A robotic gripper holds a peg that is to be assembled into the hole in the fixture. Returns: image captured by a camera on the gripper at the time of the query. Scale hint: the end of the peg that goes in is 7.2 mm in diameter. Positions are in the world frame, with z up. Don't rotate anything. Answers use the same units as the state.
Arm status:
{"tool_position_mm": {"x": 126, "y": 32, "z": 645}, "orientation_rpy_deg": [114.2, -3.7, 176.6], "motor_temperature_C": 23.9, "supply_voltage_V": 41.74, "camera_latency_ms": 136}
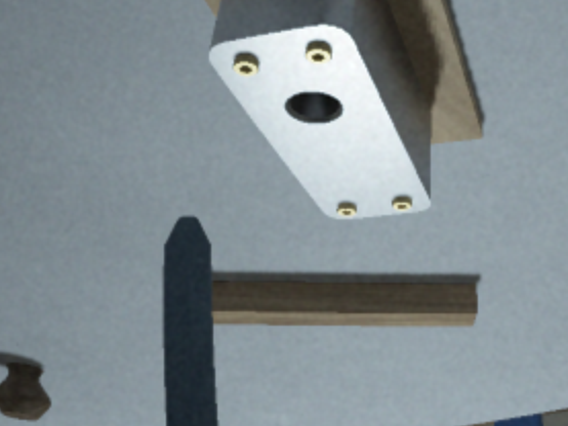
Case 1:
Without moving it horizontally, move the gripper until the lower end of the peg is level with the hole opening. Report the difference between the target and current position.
{"x": 0, "y": 0, "z": -21}
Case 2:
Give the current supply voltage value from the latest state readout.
41.74 V
